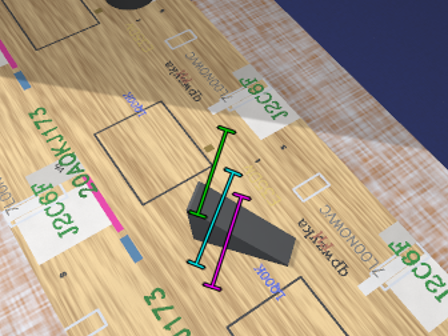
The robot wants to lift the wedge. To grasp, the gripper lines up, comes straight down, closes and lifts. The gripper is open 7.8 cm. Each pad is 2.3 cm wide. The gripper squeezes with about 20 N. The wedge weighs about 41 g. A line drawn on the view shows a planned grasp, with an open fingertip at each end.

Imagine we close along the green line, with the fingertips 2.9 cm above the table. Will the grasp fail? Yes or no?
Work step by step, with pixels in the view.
Open fingertips: (197, 214) and (226, 129)
Way in: a finger hits the wedge at (192, 202).
Answer: Yes
